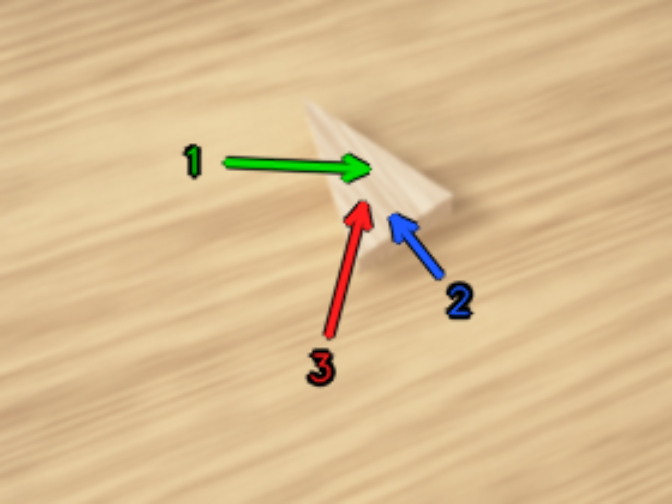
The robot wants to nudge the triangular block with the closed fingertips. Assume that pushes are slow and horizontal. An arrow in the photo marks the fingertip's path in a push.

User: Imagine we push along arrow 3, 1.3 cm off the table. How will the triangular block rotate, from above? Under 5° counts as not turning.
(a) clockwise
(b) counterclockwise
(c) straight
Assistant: b
